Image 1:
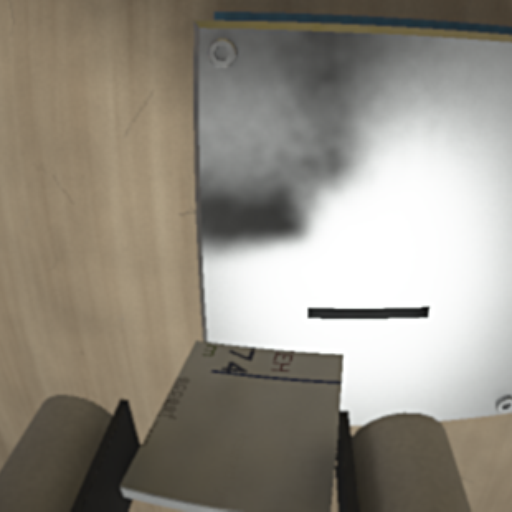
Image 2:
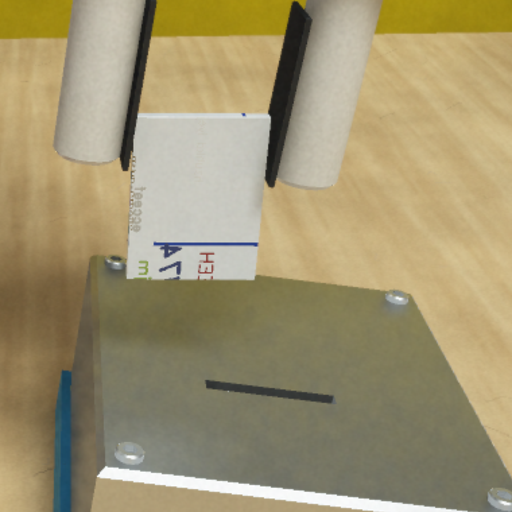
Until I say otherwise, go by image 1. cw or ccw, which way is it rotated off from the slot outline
ccw
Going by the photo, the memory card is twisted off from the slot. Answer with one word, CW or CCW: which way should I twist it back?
CW
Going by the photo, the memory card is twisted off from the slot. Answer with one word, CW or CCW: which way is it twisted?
CCW
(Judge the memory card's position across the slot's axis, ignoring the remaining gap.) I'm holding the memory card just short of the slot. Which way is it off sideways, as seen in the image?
Left.
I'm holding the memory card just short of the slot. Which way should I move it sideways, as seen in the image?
Right.
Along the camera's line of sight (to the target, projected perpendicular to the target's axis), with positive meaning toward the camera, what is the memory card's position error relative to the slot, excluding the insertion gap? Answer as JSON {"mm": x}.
{"mm": 7}
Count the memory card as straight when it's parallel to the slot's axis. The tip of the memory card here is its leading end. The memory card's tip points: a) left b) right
b
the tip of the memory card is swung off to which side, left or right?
right
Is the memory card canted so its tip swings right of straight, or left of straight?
Right
